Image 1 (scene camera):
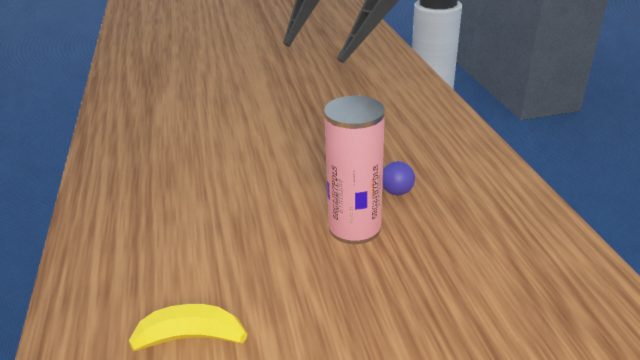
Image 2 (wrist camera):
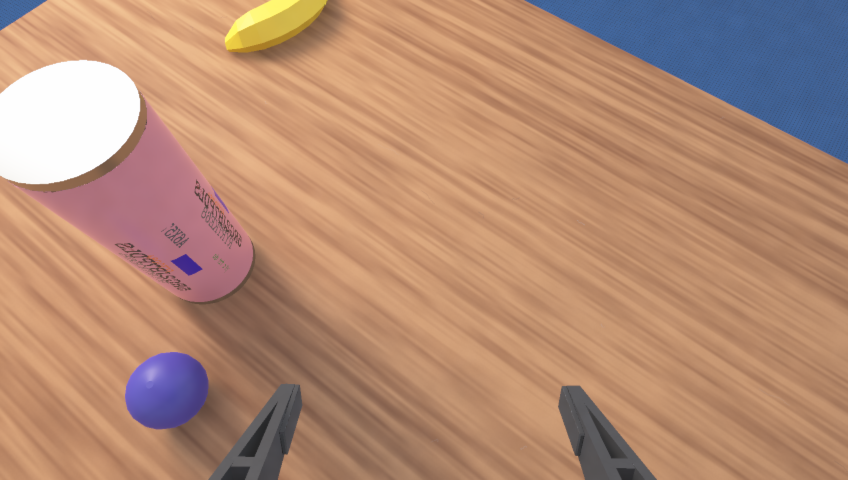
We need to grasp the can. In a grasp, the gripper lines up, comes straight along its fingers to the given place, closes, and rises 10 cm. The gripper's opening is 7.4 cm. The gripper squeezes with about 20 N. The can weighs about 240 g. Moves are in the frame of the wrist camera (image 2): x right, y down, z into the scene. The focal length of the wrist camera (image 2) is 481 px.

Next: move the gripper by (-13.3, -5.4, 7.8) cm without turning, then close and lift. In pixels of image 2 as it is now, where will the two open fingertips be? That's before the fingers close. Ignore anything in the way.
(50, 219) and (216, 220)

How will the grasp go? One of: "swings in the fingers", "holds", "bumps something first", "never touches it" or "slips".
holds

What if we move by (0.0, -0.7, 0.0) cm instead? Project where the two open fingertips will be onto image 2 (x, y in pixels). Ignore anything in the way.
(301, 369) and (559, 371)

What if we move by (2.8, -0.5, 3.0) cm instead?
(404, 351) and (615, 353)

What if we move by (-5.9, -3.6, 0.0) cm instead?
(94, 267) and (353, 270)

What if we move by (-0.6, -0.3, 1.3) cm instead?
(292, 372) and (528, 374)

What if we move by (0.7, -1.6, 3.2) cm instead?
(344, 320) and (553, 322)

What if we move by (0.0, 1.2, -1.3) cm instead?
(288, 457) and (573, 459)

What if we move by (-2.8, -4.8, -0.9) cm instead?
(189, 226) and (466, 228)

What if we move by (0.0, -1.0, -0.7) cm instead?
(294, 365) and (566, 367)
